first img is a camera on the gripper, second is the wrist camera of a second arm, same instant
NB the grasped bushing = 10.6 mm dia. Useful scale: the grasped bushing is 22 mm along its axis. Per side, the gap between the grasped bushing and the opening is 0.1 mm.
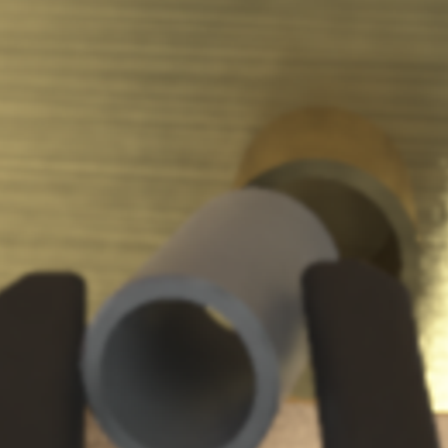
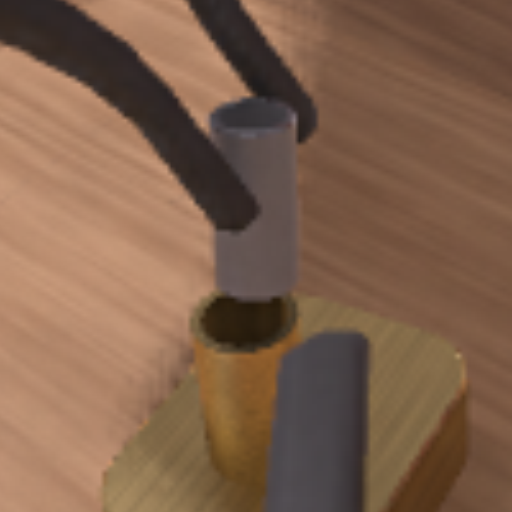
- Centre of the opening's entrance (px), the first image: [317, 261]
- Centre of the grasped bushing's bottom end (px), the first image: [256, 271]
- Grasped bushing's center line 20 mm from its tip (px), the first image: [186, 365]
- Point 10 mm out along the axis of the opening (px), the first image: [314, 302]
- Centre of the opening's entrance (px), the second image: [244, 316]
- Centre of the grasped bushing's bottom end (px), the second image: [257, 276]
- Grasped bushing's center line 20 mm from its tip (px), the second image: [252, 132]
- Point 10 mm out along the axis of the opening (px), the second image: [236, 252]
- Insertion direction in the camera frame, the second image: [0.06, 0.89, 0.45]
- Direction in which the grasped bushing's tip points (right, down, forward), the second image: [0.00, 0.94, 0.35]
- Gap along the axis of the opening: 3.5 mm
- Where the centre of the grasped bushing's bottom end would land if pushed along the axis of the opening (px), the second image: [259, 298]
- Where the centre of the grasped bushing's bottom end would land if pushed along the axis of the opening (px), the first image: [259, 258]
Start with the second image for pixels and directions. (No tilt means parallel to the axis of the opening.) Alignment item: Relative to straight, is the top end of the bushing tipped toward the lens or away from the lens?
The top end is tipped 6.3° away from the lens.
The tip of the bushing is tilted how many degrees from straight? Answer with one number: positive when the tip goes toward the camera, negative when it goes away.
+6.3°
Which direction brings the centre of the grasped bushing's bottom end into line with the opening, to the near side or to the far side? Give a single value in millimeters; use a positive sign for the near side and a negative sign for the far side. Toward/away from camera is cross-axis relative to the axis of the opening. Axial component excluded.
3.1
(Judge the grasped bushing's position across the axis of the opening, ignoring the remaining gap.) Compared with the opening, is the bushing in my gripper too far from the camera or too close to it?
It's too far from the camera.
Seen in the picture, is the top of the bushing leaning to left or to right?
right
